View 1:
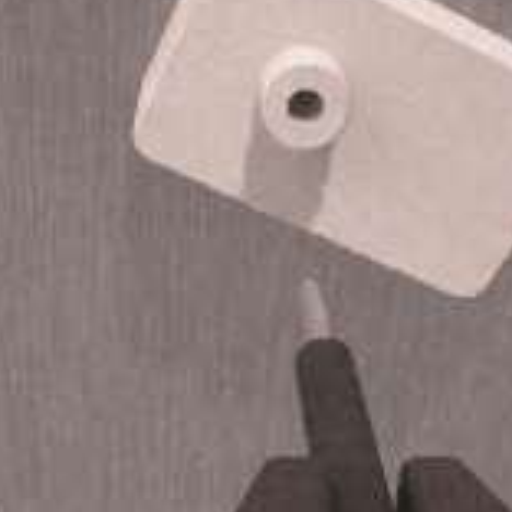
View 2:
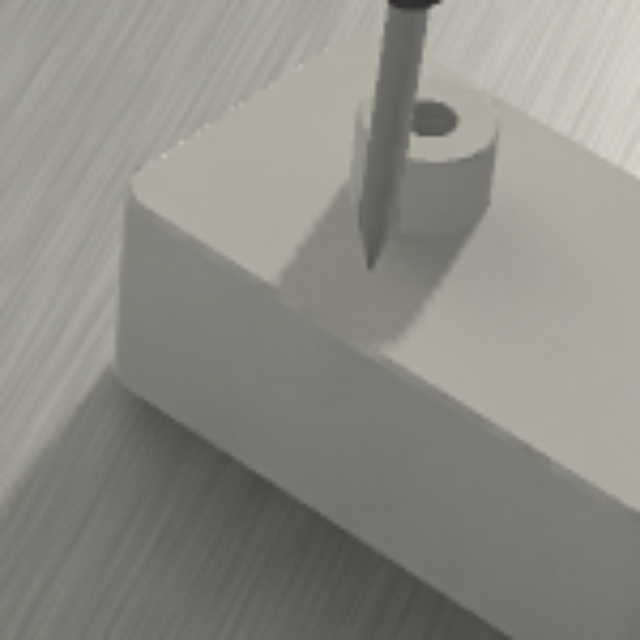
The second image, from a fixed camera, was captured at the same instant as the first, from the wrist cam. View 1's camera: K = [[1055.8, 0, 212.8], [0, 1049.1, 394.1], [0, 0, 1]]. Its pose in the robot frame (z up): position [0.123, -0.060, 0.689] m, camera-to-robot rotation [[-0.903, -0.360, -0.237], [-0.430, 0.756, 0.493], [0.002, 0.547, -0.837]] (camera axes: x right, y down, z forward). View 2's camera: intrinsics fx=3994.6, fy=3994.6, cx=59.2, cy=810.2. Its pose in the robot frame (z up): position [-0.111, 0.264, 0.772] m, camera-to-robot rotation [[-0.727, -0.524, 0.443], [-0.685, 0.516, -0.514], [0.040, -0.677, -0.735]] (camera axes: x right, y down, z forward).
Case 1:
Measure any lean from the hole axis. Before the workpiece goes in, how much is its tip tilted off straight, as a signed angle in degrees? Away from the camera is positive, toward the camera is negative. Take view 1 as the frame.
+4°
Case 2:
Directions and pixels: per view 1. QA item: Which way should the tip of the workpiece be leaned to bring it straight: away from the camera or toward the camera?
The tip should be leaned 4° toward the camera.
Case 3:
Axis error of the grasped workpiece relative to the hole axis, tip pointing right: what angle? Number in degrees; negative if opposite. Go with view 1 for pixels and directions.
-1
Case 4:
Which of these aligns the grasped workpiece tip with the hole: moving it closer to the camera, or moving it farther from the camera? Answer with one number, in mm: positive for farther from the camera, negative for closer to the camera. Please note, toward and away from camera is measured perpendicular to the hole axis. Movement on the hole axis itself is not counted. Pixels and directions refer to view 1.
-29.8
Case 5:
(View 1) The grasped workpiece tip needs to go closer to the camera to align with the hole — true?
yes
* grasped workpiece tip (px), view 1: (305, 278)
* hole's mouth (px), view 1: (305, 107)
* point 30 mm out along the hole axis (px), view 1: (321, 173)
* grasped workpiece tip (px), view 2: (370, 268)
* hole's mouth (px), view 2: (428, 118)
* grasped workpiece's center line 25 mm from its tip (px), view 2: (401, 54)
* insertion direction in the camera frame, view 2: [-0.04, 0.68, 0.73]
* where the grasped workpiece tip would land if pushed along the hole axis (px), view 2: (366, 296)
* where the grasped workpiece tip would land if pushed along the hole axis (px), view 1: (304, 269)
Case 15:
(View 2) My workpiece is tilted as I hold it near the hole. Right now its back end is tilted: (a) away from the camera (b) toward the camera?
a
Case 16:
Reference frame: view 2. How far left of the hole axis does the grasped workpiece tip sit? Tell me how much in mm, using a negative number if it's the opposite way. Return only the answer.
4.0
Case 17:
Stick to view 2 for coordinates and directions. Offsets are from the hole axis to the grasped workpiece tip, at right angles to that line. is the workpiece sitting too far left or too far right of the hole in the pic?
too far left
